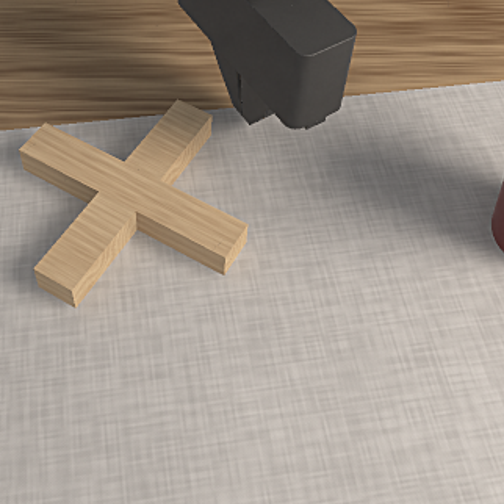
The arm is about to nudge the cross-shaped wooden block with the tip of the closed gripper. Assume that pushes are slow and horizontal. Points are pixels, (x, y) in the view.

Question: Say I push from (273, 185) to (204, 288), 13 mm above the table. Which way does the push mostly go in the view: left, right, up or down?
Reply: down

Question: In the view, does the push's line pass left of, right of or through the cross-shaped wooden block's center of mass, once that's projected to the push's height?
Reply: Right of it

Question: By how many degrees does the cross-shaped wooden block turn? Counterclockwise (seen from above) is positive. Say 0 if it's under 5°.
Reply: -30
